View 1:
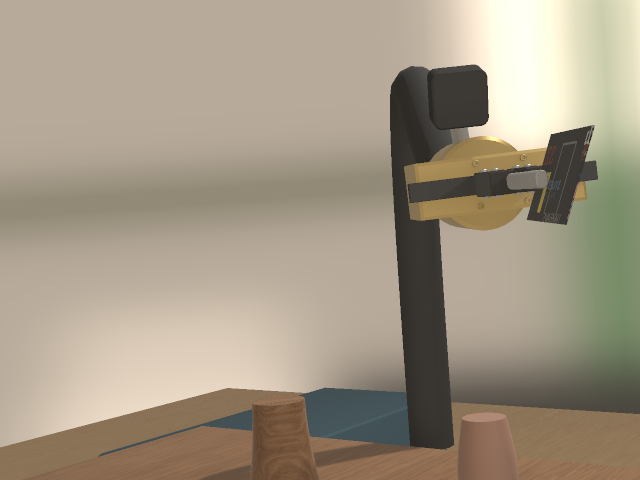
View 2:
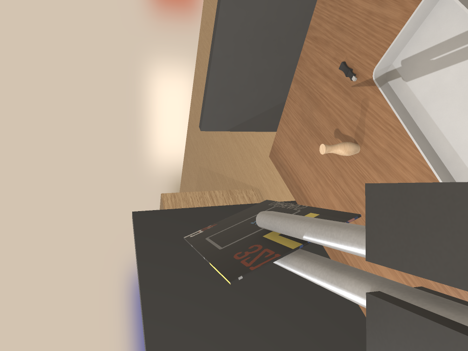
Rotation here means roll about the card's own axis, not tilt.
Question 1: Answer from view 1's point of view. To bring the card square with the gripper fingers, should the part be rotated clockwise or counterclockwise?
counterclockwise

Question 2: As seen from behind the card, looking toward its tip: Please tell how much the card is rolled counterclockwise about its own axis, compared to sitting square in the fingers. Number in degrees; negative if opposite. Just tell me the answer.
23

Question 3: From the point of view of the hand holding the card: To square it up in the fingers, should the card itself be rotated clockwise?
yes
